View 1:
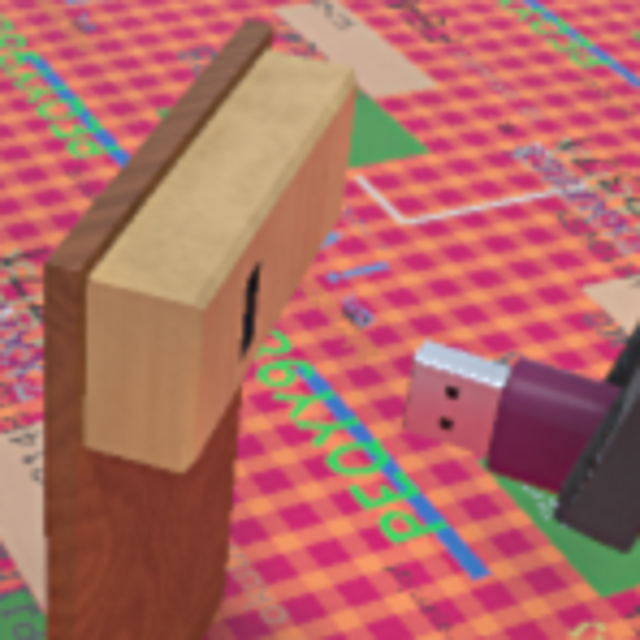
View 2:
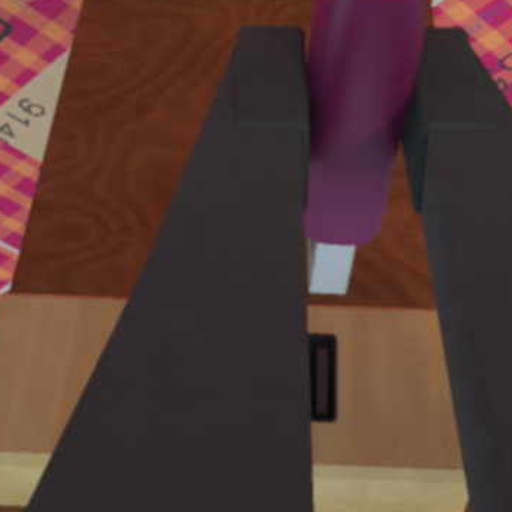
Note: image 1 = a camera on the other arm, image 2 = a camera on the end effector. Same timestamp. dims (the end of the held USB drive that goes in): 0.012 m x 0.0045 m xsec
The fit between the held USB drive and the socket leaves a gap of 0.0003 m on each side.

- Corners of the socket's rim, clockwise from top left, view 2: (298, 334), (335, 335), (334, 420), (295, 419)
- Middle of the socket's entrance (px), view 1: (249, 311)
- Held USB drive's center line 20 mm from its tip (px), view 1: (561, 433)
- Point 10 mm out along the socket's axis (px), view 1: (324, 330)
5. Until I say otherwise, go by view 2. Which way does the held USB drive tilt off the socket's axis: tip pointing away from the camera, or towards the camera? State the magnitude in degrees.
Towards, 1.3°
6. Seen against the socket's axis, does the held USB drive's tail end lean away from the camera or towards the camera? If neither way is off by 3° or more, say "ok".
ok
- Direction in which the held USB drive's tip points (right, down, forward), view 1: [-0.93, -0.32, 0.19]
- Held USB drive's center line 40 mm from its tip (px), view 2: (368, 7)
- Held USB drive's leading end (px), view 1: (412, 384)
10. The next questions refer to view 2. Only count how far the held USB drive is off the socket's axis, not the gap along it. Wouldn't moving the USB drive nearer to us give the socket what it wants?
Yes
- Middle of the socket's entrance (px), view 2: (315, 376)
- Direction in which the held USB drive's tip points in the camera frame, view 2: [-0.07, 0.69, 0.72]
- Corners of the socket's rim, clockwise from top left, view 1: (260, 260), (252, 340), (239, 361), (246, 281)
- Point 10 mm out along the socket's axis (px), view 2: (318, 338)
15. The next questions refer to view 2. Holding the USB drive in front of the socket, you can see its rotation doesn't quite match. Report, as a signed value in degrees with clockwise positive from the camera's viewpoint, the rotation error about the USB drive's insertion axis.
-2.2 degrees
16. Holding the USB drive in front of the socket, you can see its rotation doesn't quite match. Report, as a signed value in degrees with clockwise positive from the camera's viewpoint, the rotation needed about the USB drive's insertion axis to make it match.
+2.2 degrees
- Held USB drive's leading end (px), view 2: (325, 253)
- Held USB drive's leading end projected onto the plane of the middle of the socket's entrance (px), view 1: (246, 341)
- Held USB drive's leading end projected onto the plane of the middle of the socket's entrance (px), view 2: (319, 346)
